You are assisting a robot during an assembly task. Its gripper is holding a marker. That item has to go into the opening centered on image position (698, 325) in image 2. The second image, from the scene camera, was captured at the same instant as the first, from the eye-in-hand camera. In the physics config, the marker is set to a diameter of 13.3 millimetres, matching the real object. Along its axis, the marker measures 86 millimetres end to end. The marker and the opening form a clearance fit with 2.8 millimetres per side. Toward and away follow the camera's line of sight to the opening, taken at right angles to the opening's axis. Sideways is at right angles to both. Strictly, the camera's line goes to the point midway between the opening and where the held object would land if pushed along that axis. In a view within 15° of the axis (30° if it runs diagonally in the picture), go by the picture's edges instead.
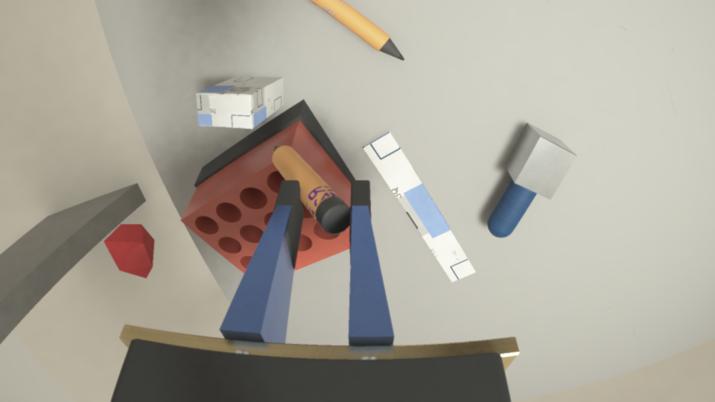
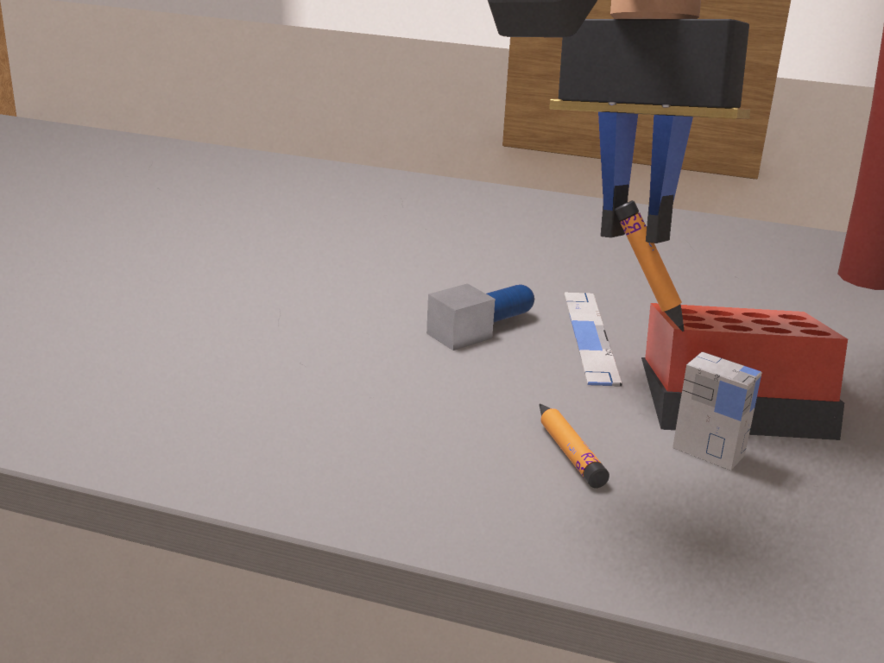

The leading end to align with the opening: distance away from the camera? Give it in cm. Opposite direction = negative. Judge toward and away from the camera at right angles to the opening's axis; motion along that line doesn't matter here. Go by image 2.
2.52

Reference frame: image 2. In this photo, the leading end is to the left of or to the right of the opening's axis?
Left

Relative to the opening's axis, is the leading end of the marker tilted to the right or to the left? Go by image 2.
Right

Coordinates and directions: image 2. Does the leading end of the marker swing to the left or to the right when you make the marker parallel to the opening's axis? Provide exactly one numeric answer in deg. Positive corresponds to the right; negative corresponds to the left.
-30

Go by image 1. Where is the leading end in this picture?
(275, 147)

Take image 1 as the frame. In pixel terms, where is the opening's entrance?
(281, 182)

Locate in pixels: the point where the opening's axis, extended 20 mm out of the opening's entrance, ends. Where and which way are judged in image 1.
(275, 204)

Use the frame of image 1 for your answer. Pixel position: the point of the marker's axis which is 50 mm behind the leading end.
(305, 182)

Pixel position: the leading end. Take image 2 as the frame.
(683, 331)

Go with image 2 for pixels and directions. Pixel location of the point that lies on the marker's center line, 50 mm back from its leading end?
(649, 258)

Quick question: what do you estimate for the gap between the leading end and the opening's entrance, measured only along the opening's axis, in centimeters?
0.05 cm

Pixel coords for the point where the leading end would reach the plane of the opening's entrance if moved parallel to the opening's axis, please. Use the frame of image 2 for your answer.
(683, 332)

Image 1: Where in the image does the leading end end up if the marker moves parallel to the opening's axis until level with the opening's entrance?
(275, 146)
